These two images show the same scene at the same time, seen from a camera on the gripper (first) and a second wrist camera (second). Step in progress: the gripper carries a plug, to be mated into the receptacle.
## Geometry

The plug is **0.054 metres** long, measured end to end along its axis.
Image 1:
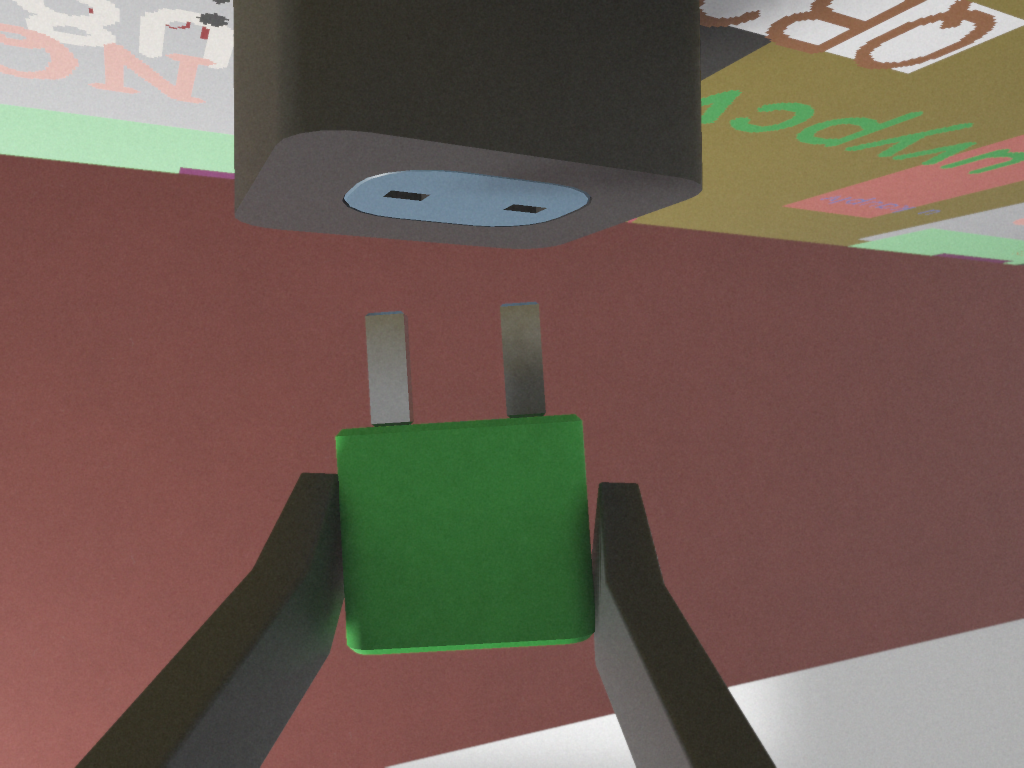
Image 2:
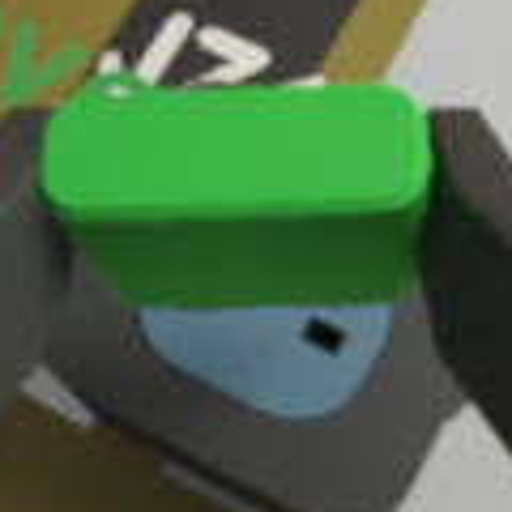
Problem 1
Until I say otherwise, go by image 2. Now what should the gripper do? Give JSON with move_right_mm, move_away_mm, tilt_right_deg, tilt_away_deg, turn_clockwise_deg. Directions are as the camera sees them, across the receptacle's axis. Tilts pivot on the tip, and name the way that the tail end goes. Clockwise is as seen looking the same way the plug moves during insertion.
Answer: {"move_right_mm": -1.7, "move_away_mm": 4.8, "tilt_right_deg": 3, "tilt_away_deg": 1, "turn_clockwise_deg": 29}
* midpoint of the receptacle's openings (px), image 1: [468, 202]
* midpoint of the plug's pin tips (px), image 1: [452, 308]
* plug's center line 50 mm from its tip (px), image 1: [471, 614]
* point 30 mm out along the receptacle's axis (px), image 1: [470, 378]
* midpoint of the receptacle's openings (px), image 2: [264, 305]
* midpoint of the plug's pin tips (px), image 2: [274, 297]
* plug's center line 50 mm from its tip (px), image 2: [231, 162]
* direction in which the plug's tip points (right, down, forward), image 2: [0.09, 0.45, 0.89]
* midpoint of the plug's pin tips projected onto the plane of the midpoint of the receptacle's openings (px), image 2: [278, 331]
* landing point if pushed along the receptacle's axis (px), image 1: [451, 196]
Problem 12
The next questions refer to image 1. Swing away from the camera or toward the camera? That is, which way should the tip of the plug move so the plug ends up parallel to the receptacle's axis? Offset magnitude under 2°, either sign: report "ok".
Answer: ok
